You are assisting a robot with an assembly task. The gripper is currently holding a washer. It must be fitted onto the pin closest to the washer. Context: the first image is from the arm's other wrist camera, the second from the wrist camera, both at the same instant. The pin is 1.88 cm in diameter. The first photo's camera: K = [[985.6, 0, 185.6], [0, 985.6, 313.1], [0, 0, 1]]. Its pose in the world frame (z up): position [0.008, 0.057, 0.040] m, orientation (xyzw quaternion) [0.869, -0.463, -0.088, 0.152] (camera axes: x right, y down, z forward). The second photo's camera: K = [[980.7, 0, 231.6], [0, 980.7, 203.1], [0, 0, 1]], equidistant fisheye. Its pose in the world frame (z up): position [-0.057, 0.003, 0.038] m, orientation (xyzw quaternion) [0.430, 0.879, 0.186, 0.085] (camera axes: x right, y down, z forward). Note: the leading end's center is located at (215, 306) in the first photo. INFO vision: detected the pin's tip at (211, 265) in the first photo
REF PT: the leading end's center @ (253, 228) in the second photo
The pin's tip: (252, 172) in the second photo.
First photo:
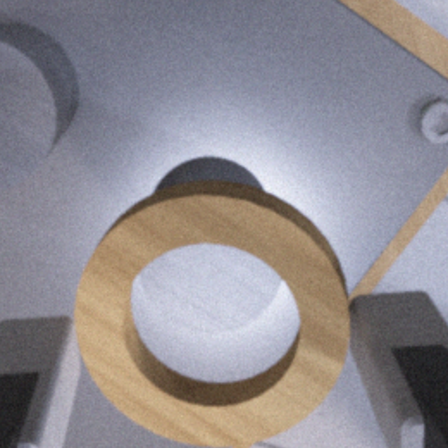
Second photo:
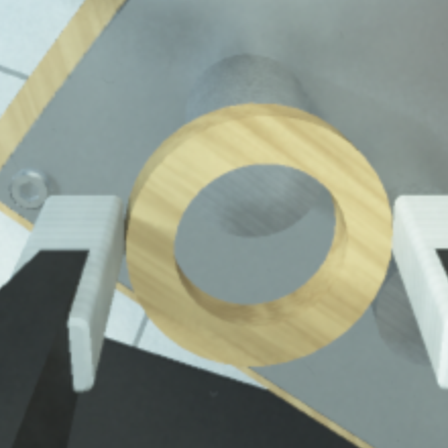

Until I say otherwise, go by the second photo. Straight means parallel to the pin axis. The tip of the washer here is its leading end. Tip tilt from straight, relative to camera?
3.1° away from the camera.
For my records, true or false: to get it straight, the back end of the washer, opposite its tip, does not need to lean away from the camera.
False
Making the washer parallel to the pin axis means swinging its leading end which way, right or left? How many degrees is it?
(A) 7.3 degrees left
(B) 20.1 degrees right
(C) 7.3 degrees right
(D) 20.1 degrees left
C
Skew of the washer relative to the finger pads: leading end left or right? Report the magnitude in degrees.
Left, 7.7 degrees
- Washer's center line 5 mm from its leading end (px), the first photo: (210, 325)
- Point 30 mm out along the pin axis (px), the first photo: (214, 356)
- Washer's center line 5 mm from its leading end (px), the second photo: (260, 244)
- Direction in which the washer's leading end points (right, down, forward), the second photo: [-0.13, -0.34, 0.93]
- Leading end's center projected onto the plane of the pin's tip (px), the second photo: (249, 174)
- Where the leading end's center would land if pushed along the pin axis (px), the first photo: (213, 262)
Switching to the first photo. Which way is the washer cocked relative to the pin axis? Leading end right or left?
Right
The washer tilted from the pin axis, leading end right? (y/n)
Yes
